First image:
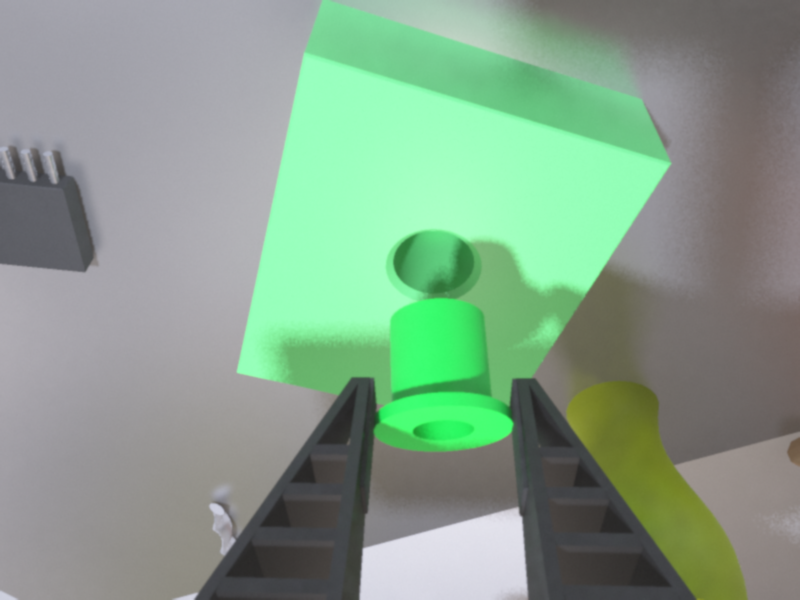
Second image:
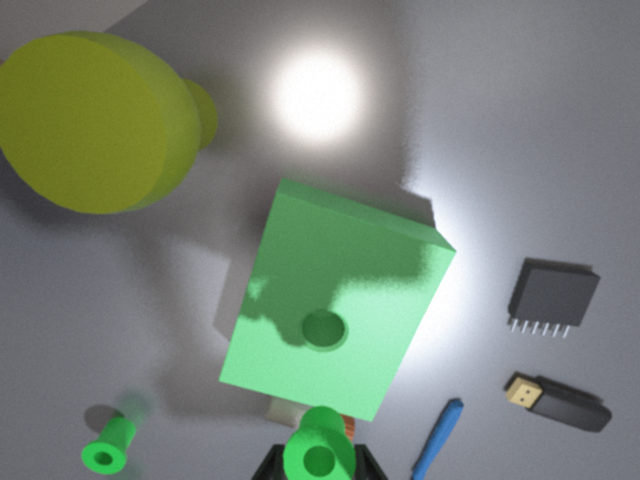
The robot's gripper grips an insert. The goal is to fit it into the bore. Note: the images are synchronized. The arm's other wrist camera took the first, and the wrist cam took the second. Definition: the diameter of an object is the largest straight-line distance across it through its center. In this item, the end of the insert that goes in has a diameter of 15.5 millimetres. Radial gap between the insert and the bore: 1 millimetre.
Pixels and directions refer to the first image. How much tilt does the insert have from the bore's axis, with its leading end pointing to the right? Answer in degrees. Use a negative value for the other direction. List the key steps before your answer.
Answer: Leading end at [437, 321]
10 mm back along its center line: [440, 378]
If it were straight, that would be at [436, 367]
The difference has a component of 3.5 px to the right
At about 6.45 px/mm, that's 3.5 / 6.45 = 0.5 mm
Its back end leans asin(0.5 / 10) = 3° that way, so its leading end points to the left
=> -3

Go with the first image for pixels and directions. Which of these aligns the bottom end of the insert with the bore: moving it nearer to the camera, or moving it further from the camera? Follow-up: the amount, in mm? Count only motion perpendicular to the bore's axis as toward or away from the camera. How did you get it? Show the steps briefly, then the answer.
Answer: The first image: leading end at [437, 321], bore at [433, 267]
The second image: leading end at [321, 428], bore at [323, 331]
Let g be the gap along the axis, d the offset away from the first image's camera, and s the offset to the right in the first image
s ≈ 0.7 mm
In the first image it looks 8.8 mm out along the axis: 0.64 g + 0.77 d = 8.8
In the second image it looks 31.8 mm out along the axis: 0.55 g - 0.83 d - 0.03 s = 31.8
Solving: g = 33.3 mm, d = -16.3 mm
=> 16.3 mm further

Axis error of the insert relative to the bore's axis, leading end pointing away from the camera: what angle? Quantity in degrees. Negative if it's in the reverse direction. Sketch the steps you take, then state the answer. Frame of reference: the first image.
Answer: If it were straight, the insert would be seen about 44° from end-on
It's seen about 63° from end-on
Its back end leans 63 - 44 = 19° further from the camera, so its leading end points nearer to the camera
=> -19

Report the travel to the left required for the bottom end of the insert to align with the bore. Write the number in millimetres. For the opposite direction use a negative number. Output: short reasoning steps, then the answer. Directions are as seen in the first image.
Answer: Leading end at [437, 321], bore at [433, 267]
Gap along the axis ≈ 33.3 mm
Pushed straight in, it lands at [437, 205]
Its miss has a component of 3.5 px to the right
Scale that way ≈ 4.84 px/mm
Offset = 3.5 / 4.84 = 0.7 mm
=> 0.7
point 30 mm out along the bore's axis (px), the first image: [432, 372]
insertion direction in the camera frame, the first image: [0.04, -0.67, 0.74]
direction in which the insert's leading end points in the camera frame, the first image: [-0.02, -0.87, 0.49]
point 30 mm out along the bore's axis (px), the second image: [324, 382]
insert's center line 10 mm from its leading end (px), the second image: [320, 444]
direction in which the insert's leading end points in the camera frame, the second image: [0.05, -0.04, 1.00]
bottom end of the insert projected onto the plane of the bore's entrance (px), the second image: [321, 364]
